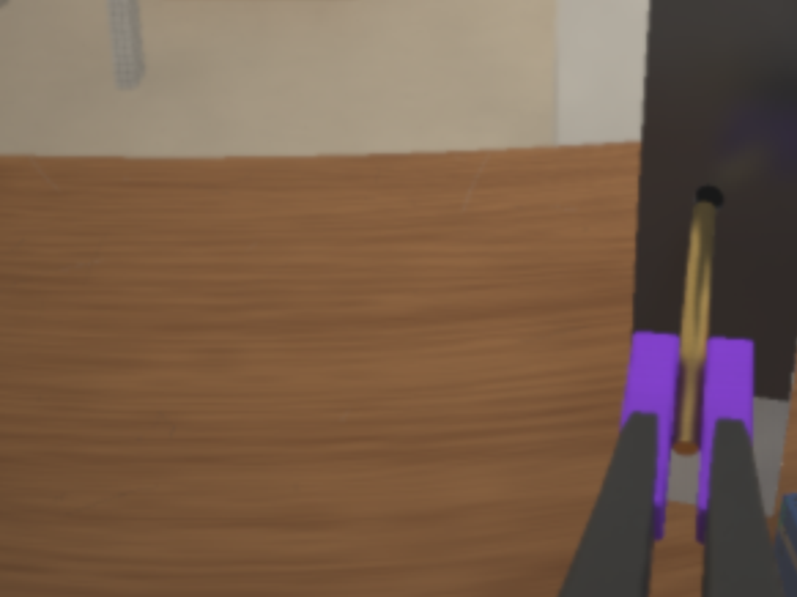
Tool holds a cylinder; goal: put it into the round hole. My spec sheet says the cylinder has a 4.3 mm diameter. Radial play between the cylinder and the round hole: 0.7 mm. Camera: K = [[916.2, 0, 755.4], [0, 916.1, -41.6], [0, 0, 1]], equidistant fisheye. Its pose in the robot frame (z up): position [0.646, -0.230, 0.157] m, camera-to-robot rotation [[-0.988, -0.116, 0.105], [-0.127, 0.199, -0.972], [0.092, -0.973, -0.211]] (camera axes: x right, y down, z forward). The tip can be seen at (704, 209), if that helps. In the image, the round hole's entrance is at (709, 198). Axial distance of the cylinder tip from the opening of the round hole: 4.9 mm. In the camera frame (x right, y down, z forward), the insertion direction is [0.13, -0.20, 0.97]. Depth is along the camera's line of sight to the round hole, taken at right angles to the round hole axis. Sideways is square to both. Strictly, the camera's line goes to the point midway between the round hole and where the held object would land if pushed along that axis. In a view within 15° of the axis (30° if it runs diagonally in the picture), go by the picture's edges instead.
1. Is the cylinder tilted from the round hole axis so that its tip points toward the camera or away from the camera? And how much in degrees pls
9.1° toward

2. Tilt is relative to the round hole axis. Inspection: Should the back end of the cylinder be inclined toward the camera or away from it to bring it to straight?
The back end should be inclined 9.1° toward the camera.

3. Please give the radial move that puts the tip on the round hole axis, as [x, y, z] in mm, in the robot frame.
[0.0, 0.0, -0.1]

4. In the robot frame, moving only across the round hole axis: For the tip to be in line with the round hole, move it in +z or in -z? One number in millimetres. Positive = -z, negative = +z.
0.1

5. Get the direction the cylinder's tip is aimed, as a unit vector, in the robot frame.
[0.14, -0.97, 0.20]

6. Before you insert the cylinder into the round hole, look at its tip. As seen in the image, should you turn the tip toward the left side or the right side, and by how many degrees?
The right side, 10.6 degrees

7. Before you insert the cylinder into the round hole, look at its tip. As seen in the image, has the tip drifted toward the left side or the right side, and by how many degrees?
The left side, 10.6 degrees

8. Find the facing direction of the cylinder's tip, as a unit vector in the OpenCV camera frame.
[0.01, -0.40, 0.92]

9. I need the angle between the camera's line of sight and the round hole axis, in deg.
28.4

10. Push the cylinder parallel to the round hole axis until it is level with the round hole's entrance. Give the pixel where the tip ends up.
(709, 198)

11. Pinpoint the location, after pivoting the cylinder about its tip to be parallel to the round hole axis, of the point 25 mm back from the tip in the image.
(677, 276)

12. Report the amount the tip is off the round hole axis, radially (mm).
0.1
